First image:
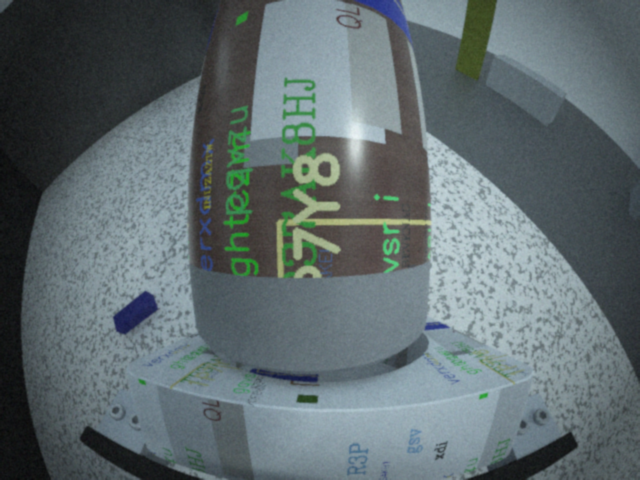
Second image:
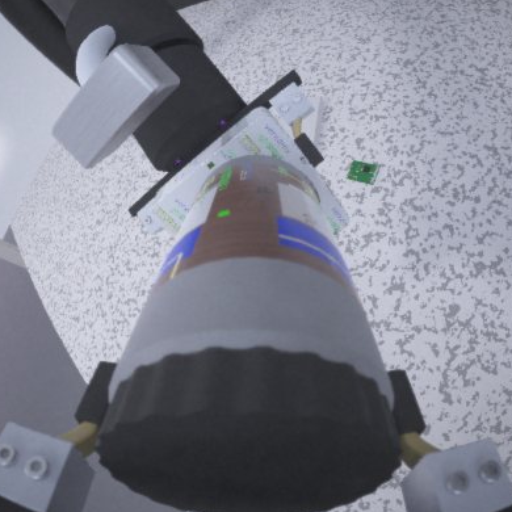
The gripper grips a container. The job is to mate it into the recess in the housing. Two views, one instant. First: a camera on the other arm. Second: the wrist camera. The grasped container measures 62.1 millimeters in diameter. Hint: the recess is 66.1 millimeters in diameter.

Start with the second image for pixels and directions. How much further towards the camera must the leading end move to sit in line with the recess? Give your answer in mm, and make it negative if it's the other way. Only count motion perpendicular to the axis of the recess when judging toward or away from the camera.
-6.8
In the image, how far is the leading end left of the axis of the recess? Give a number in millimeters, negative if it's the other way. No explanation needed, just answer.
1.8
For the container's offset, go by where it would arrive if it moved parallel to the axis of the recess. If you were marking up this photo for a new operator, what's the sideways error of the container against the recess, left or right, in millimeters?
Left, 1.8 mm
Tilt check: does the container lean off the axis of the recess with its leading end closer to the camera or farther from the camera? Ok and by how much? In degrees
farther, 8°
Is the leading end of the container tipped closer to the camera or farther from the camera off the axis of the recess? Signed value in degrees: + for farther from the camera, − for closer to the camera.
8
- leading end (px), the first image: (311, 317)
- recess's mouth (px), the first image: (318, 335)
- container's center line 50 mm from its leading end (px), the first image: (309, 136)
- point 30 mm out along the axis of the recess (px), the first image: (319, 238)
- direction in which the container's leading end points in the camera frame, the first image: [0.01, 1.00, 0.04]
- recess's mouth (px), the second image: (260, 216)
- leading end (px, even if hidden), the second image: (256, 213)
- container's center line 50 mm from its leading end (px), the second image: (255, 266)
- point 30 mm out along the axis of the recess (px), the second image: (266, 250)
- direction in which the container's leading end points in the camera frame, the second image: [0.05, -0.41, 0.91]
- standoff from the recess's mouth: 7.2 mm
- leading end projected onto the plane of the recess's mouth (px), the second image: (255, 206)
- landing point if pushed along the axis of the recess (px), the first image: (311, 341)
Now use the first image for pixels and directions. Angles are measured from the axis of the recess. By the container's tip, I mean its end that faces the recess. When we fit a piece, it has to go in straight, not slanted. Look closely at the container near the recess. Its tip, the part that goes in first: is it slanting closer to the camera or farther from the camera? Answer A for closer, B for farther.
B
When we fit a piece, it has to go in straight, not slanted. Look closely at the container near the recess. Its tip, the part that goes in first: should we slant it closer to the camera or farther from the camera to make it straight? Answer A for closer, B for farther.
A
